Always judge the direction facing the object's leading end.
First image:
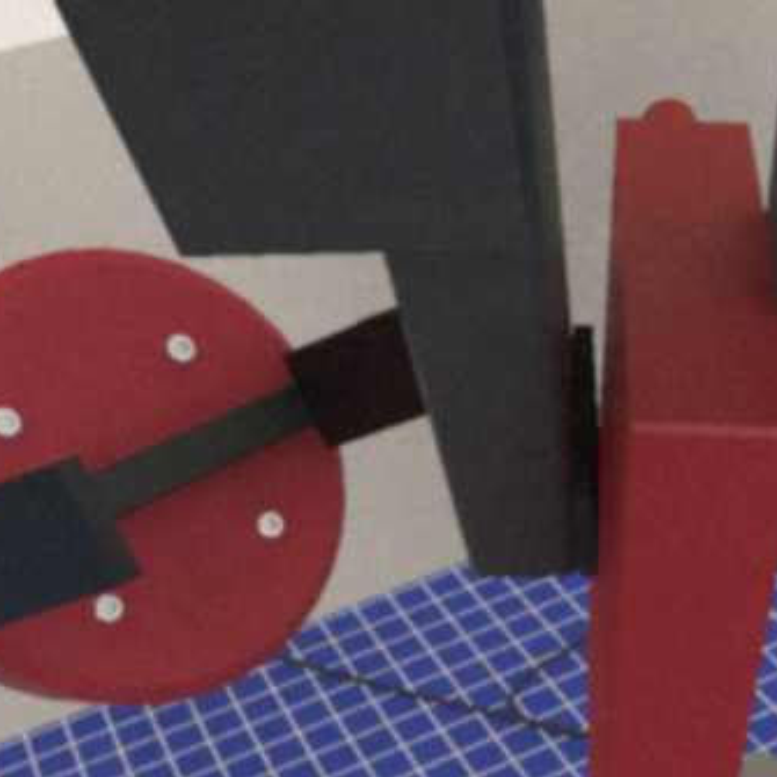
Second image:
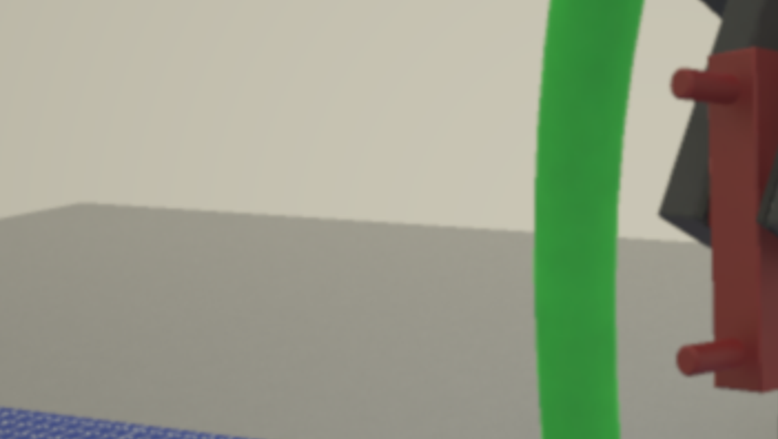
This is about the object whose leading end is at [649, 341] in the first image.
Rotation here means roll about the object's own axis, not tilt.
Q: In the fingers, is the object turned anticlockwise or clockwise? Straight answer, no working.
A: anticlockwise
